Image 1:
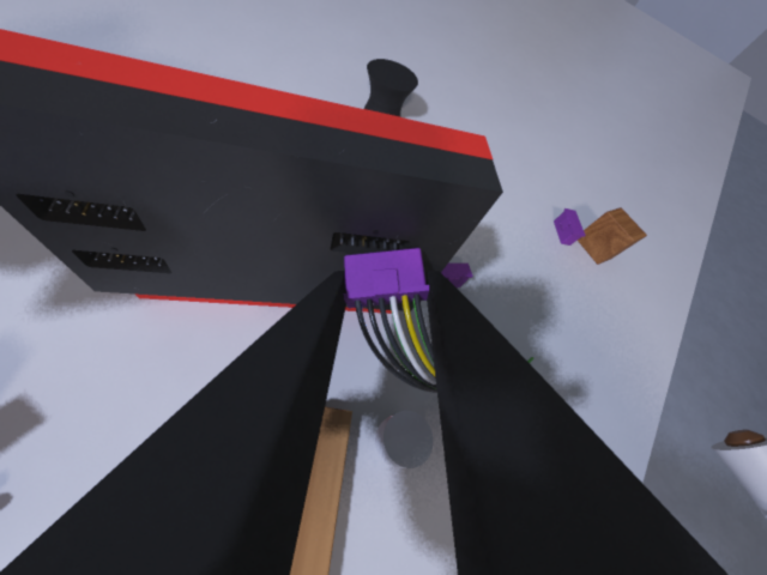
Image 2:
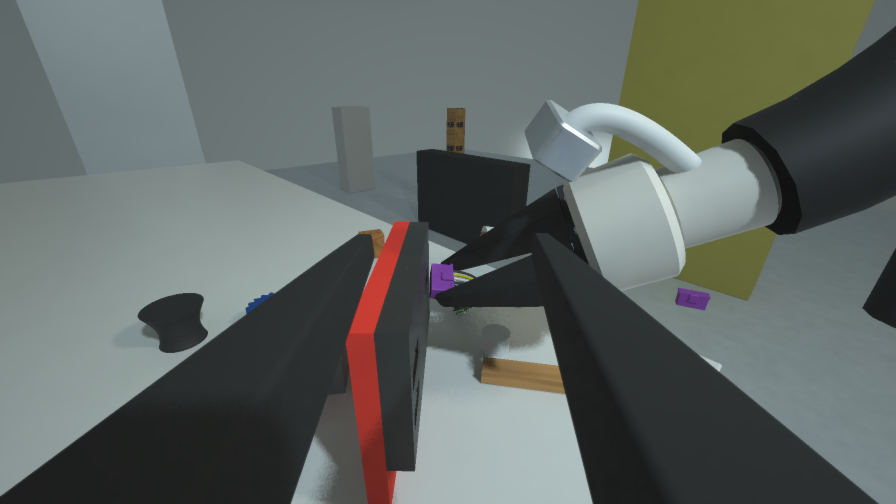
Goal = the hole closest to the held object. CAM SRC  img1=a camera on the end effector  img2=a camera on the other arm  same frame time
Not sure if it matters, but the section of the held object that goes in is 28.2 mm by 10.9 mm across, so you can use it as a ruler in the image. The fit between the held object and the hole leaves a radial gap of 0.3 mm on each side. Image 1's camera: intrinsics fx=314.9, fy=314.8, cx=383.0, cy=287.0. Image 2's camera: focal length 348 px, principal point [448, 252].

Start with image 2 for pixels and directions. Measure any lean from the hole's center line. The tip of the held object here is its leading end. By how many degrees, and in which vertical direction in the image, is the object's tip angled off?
5° up
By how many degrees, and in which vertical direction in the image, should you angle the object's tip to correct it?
5° down
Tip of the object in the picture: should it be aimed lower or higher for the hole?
lower
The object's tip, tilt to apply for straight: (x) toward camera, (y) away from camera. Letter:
y
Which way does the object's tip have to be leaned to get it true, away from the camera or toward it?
Away
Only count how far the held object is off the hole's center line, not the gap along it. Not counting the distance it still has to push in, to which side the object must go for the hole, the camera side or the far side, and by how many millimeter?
To the camera side, 6.0 mm.
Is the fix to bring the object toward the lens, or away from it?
Toward the lens, 6.0 mm.
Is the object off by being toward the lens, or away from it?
Away from the lens, 6.0 mm.
